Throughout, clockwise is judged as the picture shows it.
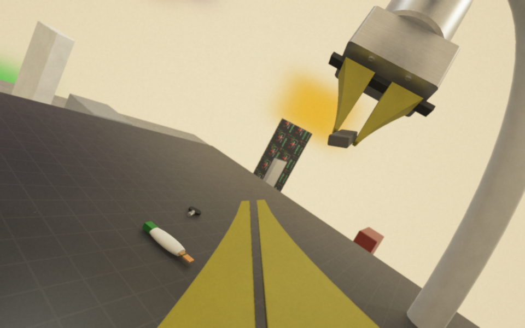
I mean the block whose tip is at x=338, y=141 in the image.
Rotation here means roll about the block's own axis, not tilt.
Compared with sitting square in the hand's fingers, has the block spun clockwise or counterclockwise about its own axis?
Counterclockwise
